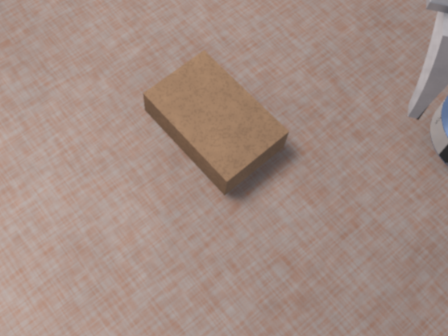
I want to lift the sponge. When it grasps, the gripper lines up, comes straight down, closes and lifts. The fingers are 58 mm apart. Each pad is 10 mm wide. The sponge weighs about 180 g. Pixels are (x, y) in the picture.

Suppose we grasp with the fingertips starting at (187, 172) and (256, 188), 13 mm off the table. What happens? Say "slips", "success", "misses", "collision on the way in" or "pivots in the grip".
slips
